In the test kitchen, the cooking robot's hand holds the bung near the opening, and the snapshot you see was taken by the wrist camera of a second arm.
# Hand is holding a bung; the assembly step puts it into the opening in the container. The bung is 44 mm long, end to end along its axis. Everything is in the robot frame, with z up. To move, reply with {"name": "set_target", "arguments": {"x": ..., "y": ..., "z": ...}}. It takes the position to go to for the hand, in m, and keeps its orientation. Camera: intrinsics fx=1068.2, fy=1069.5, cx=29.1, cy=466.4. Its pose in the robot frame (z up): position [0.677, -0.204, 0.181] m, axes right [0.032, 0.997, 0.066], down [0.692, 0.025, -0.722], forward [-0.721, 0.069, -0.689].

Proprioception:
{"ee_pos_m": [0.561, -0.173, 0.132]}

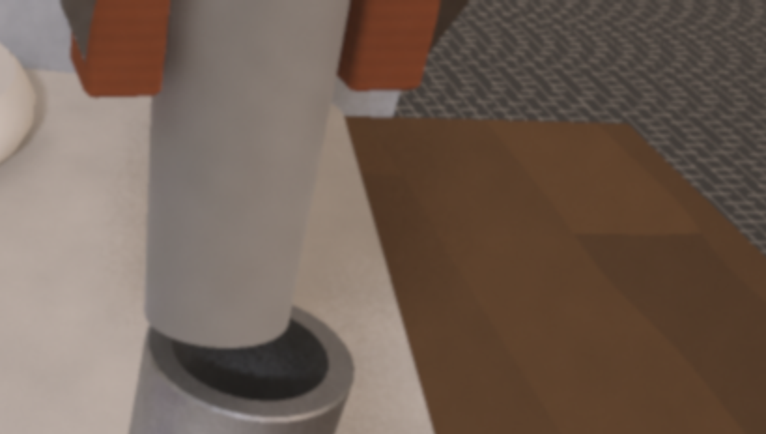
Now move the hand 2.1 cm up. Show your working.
Now at [0.561, -0.173, 0.132]
Move by [0.000, 0.000, 0.021]
x: 0.561 + 0.000 = 0.561
y: -0.173 + 0.000 = -0.173
z: 0.132 + 0.021 = 0.153
Answer: {"name": "set_target", "arguments": {"x": 0.561, "y": -0.173, "z": 0.153}}
